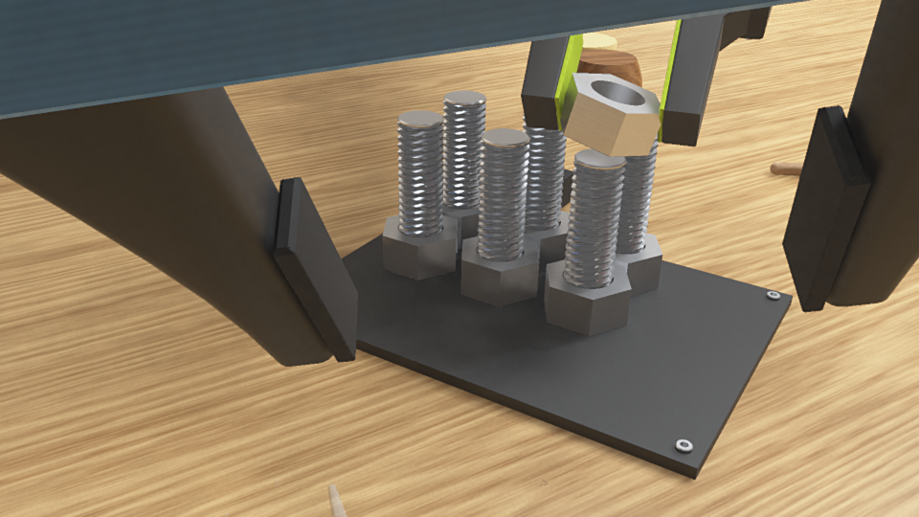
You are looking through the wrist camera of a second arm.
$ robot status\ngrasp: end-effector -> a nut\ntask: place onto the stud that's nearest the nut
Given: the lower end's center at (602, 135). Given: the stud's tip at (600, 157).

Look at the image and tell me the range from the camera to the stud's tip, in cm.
26.2 cm
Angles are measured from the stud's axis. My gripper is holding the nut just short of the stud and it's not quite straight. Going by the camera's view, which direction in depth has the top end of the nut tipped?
Toward the camera
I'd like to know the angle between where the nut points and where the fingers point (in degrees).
53°
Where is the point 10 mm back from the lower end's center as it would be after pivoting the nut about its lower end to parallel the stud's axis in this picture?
(605, 102)
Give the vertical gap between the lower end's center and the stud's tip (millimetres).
7.3 mm
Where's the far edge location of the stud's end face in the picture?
(601, 148)
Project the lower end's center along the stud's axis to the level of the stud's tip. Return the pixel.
(599, 158)
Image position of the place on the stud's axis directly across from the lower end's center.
(602, 133)
